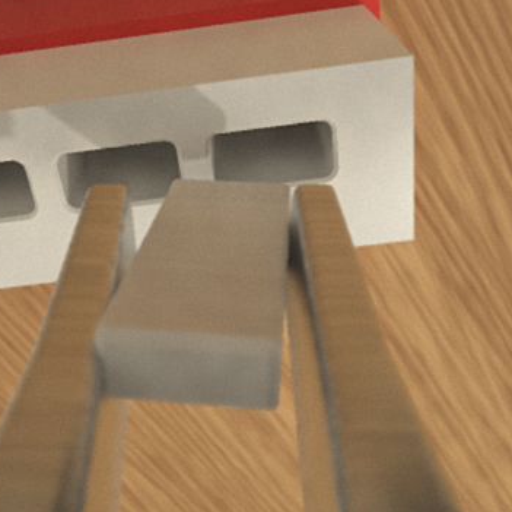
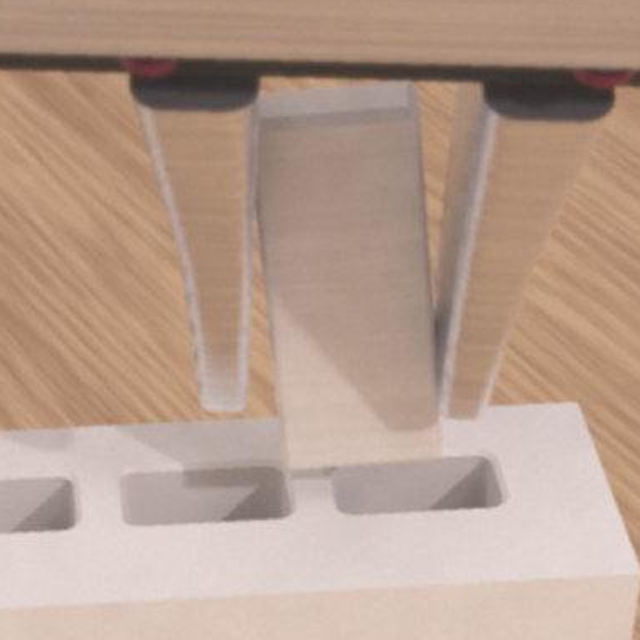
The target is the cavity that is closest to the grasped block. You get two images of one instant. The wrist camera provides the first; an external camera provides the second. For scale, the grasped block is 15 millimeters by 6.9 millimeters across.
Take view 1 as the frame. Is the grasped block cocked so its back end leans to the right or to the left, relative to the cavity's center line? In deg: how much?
7 degrees left
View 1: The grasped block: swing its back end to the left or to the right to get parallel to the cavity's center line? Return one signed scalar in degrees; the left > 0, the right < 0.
-7
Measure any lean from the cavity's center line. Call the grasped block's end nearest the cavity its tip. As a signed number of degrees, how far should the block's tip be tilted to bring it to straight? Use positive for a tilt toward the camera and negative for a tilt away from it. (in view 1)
+6°
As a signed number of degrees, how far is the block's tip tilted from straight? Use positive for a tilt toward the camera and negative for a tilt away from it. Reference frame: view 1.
-6°
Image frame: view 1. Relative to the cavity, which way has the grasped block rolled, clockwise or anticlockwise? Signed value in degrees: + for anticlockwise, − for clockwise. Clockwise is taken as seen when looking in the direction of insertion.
-8
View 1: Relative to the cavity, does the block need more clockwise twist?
No.
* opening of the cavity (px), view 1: [272, 157]
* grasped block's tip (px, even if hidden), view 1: [231, 204]
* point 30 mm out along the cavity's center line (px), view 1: [296, 280]
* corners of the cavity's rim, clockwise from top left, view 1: [207, 136], [332, 120], [335, 178], [215, 193]
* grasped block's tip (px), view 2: [362, 450]
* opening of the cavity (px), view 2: [415, 481]
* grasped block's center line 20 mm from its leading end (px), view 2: [346, 267]
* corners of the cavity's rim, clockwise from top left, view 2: [326, 458], [489, 450], [506, 503], [338, 512]
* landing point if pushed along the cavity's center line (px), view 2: [359, 503]
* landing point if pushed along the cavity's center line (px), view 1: [230, 182]
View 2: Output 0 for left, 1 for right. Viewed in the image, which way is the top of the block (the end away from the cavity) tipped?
0
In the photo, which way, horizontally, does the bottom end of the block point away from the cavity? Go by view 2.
Right
